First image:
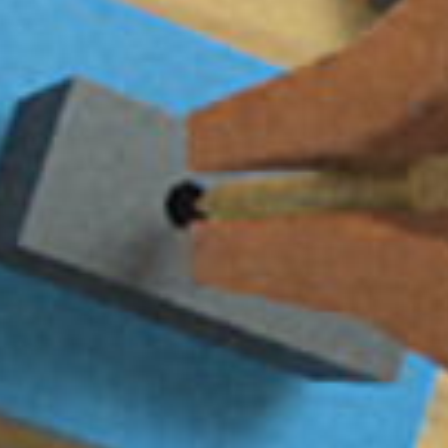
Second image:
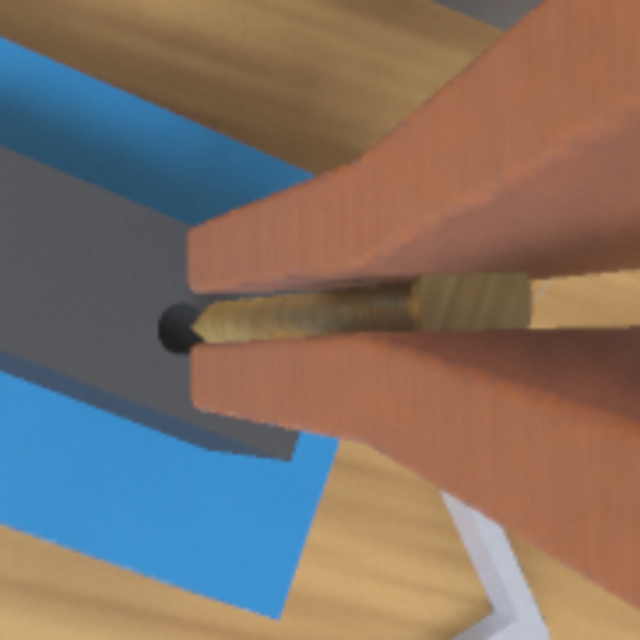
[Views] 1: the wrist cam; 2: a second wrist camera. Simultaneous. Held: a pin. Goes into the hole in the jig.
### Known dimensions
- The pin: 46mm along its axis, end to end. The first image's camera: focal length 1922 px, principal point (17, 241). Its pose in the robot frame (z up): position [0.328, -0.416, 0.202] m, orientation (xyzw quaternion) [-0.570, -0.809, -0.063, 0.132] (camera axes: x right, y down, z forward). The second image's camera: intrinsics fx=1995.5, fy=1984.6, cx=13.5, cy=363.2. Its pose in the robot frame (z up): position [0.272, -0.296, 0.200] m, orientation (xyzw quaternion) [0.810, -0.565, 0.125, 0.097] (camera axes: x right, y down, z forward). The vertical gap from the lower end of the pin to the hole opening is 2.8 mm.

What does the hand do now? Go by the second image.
It's lined up and straight, so push it straight in.
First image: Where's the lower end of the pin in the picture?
(199, 206)
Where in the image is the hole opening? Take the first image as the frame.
(188, 205)
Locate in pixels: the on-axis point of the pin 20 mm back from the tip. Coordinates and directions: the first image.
(298, 197)
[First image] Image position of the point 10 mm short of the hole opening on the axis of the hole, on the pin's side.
(231, 198)
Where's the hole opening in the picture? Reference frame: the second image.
(182, 329)
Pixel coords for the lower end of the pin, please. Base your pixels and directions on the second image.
(195, 326)
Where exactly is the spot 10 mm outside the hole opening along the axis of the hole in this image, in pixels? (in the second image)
(230, 329)
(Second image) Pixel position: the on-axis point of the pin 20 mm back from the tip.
(296, 318)
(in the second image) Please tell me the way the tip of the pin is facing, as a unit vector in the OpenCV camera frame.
[-0.30, 0.02, 0.95]
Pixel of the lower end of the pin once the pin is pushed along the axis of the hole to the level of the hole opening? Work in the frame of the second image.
(182, 326)
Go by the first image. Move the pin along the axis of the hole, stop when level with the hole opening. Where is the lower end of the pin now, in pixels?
(188, 208)
